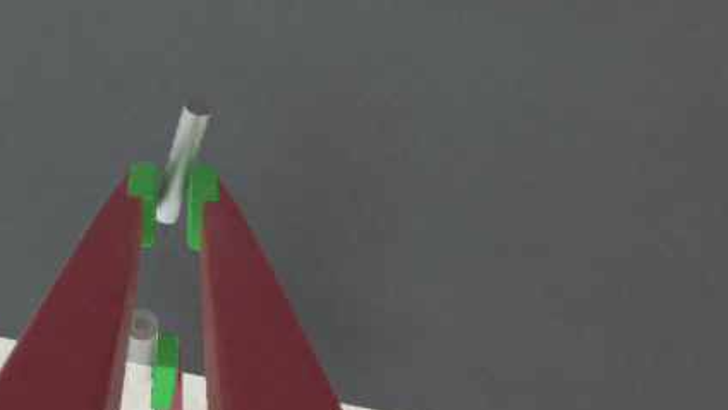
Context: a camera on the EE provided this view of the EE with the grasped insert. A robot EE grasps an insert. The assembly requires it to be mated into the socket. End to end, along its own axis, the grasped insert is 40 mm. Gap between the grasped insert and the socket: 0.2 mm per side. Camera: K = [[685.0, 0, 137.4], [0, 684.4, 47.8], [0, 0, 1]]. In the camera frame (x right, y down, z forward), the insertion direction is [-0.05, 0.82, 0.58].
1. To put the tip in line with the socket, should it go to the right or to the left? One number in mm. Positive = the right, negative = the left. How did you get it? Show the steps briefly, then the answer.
Tip at [159, 234], socket at [141, 324]
Gap along the axis ≈ 38.2 mm
Pushed straight in, it lands at [149, 323]
Its miss has a component of 8.0 px to the right
Scale that way ≈ 3.54 px/mm
Offset = 8.0 / 3.54 = 2.3 mm
Answer: -2.3

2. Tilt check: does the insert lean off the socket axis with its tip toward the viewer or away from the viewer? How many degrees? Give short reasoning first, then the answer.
Tip at [159, 234]
30 mm back along its center line: [187, 142]
If it were straight, that would be at [168, 147]
The difference has a component of 7.9 px away from the viewer
At about 3.02 px/mm, that's 7.9 / 3.02 = 2.6 mm
Its tail end leans asin(2.6 / 30) = 5° that way, so its tip points toward the viewer
Answer: toward, 5°

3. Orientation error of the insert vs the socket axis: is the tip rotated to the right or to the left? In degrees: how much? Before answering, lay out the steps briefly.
Tip at [159, 234]
30 mm back along its center line: [187, 142]
If it were straight, that would be at [168, 147]
The difference has a component of 18.6 px to the right
At about 4.41 px/mm, that's 18.6 / 4.41 = 4.2 mm
Its tail end leans asin(4.2 / 30) = 8° that way, so its tip points to the left
Answer: left, 8°

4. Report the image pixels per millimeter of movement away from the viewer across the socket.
3.2

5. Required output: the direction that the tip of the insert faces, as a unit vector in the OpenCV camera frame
[-0.20, 0.84, 0.50]
